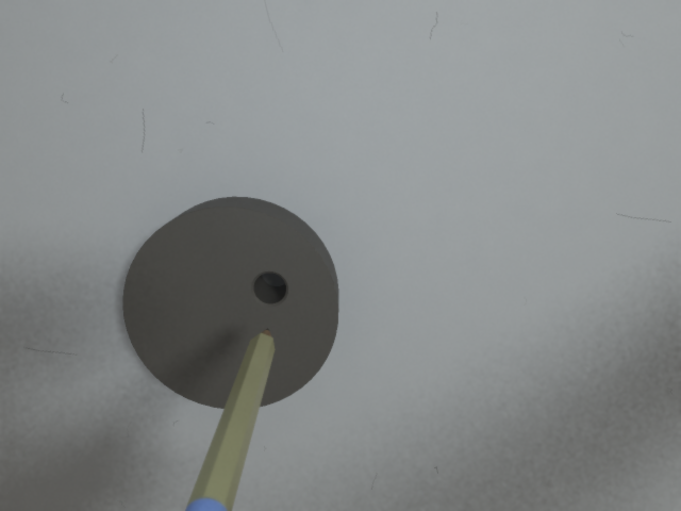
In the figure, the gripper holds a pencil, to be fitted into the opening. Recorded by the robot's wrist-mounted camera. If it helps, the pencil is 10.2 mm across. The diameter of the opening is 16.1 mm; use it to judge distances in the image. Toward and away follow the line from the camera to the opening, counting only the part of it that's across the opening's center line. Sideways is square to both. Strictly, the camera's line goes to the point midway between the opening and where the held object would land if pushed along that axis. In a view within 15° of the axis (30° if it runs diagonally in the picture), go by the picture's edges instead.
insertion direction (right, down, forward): [0.00, -0.26, 0.97]
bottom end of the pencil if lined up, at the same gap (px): (256, 322)

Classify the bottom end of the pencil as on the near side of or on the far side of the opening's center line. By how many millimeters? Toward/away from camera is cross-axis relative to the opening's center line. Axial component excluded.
1 mm to the far side

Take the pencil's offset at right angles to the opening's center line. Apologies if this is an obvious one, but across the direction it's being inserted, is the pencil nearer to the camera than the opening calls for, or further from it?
further
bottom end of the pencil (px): (267, 329)
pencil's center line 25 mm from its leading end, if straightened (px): (259, 355)

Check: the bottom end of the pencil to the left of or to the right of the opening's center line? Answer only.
right
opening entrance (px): (269, 289)
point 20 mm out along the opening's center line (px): (264, 303)
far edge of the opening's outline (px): (264, 303)
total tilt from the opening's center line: 0 deg
